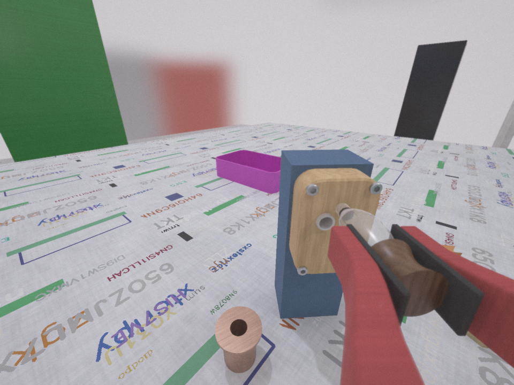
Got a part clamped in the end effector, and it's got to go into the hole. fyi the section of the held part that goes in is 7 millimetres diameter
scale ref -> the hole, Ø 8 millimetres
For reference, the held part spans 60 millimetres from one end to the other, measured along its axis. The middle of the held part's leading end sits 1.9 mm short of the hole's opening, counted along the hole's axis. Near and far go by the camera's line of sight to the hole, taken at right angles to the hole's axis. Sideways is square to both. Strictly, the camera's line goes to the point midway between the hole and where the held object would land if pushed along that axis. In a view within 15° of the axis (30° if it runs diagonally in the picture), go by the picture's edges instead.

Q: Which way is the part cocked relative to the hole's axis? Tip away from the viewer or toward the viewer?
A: Away
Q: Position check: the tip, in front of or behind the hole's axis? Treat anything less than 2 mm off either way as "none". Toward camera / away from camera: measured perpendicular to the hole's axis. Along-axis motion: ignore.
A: In front
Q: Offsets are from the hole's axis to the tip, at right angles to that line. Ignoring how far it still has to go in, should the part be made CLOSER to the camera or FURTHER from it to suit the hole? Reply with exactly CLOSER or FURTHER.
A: FURTHER
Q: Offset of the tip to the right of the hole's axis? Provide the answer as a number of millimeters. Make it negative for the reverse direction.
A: 11.7
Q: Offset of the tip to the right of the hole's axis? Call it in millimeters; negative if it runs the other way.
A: 11.7
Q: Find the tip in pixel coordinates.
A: (341, 208)
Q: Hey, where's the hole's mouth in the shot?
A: (326, 223)
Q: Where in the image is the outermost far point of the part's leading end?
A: (344, 213)
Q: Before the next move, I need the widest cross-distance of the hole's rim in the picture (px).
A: 14 px
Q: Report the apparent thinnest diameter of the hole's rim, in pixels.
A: 11 px
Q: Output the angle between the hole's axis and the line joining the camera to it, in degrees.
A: 39 degrees
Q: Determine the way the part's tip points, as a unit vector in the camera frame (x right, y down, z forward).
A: [0.00, -0.35, 0.94]
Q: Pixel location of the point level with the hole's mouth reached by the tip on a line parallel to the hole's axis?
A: (340, 207)
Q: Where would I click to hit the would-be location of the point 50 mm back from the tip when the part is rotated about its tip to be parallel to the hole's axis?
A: (402, 279)
